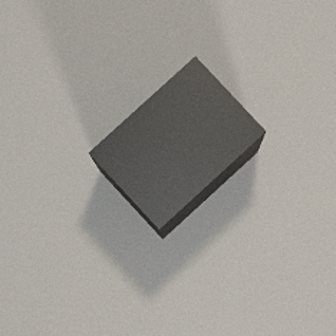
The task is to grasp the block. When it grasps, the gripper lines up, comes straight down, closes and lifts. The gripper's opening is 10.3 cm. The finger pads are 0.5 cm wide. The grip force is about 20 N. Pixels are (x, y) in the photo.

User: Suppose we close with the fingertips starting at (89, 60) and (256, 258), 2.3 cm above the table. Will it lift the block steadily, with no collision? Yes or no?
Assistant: Yes
